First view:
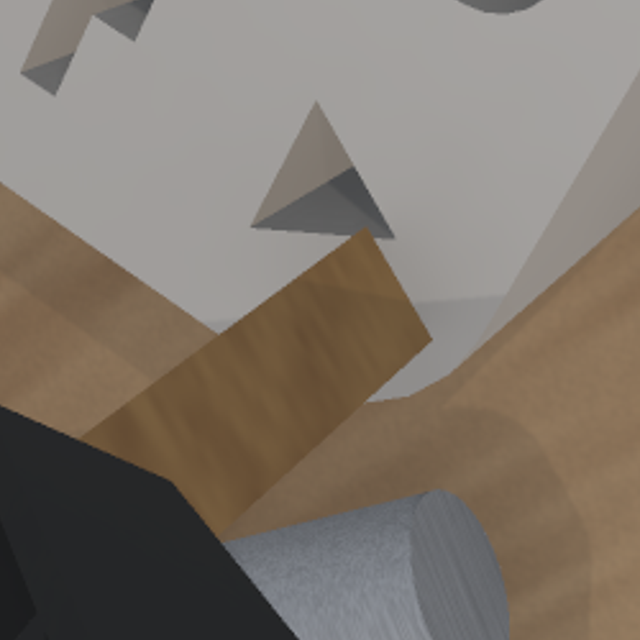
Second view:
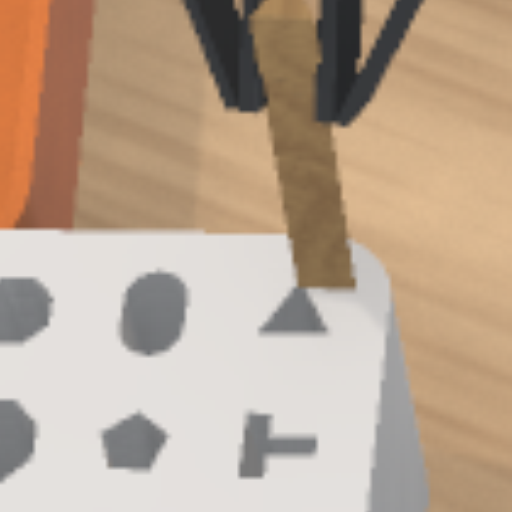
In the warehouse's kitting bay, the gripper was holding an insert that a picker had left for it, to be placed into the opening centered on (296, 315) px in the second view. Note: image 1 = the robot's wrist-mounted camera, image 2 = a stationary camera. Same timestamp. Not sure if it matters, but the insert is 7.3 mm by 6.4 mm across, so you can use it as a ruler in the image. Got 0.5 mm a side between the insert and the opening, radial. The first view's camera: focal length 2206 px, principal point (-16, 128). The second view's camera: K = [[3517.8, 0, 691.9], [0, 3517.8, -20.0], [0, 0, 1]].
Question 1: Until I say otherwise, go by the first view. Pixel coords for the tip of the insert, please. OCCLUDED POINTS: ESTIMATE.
(371, 296)

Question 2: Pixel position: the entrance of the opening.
(319, 189)

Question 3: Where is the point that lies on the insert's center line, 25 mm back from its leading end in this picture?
(172, 457)

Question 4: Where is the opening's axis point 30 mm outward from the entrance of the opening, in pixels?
(59, 345)

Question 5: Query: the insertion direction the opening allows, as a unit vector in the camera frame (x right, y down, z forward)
[0.52, -0.21, 0.83]

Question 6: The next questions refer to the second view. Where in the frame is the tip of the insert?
(329, 275)

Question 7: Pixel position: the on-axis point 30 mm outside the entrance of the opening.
(264, 180)

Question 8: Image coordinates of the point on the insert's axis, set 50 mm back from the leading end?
(289, 34)

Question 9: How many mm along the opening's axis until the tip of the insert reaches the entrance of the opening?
0.4 mm

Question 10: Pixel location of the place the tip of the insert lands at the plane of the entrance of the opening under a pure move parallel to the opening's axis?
(329, 277)

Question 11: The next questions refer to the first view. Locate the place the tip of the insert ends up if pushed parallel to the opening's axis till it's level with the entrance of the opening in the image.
(374, 294)

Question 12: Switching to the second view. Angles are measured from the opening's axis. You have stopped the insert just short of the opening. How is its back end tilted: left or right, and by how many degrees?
Right, 2°

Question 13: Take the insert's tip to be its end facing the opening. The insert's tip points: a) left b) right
a

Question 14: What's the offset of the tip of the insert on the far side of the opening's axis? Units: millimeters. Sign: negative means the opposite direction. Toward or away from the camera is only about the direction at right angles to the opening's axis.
4.3

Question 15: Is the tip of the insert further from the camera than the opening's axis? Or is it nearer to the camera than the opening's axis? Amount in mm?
further, 4.3 mm

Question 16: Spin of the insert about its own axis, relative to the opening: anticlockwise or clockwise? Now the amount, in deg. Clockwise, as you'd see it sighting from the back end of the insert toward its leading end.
0°

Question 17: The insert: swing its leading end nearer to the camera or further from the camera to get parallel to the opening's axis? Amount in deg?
0°

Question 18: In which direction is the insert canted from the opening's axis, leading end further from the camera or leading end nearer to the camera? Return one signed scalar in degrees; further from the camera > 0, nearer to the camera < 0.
0

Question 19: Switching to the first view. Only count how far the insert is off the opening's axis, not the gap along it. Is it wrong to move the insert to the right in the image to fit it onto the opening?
Yes

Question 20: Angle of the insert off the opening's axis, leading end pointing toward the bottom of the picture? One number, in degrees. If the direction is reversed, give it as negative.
-2

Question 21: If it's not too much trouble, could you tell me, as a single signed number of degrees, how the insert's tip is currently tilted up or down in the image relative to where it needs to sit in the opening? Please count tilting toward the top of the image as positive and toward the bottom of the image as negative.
+2°
